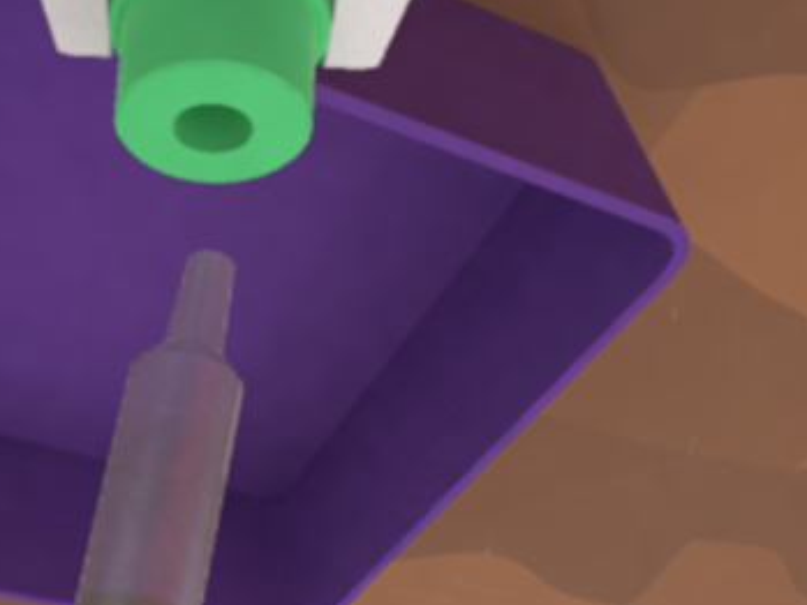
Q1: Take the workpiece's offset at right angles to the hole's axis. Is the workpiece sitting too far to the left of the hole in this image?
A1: No
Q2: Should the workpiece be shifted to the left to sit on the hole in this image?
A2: Yes
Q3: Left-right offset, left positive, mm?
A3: -1 mm
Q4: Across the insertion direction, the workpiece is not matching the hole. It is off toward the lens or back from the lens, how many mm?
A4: Toward the lens, 3 mm.
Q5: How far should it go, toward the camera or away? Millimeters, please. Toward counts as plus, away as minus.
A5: -3 mm
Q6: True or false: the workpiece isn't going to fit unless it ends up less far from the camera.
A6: False
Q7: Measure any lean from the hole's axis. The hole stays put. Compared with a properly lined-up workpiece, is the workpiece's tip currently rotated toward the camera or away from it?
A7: The tip is rotated 6° away from the camera.
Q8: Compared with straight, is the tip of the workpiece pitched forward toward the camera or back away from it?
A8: The tip is pitched back away from the camera.
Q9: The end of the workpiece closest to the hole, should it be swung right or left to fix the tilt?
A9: It should be swung left.
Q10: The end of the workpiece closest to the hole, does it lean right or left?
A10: It leans right.
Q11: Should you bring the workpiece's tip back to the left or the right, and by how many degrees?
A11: The left, 7°
